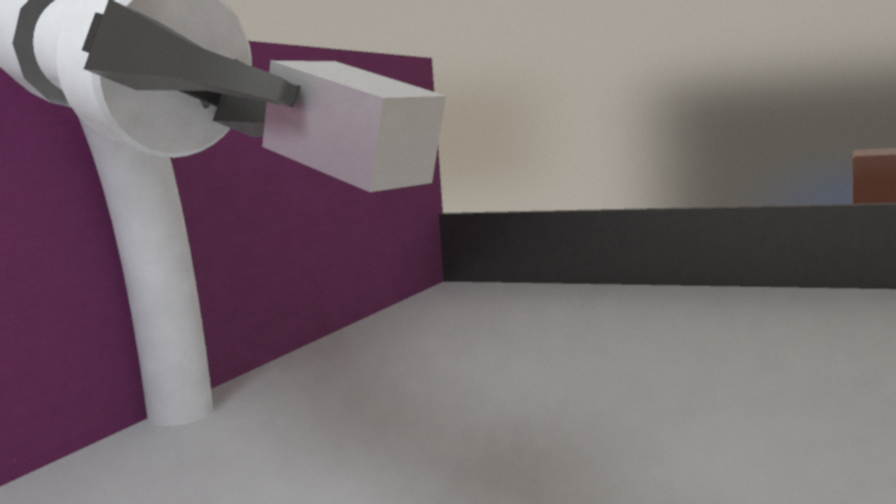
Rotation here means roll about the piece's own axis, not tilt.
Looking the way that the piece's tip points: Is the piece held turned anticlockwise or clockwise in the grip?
clockwise
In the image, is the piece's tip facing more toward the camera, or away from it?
toward
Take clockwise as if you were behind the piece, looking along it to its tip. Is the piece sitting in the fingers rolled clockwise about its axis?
yes
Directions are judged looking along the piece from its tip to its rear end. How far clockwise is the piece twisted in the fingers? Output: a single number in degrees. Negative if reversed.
-21
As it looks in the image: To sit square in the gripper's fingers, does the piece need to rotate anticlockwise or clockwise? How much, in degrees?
clockwise, 21°
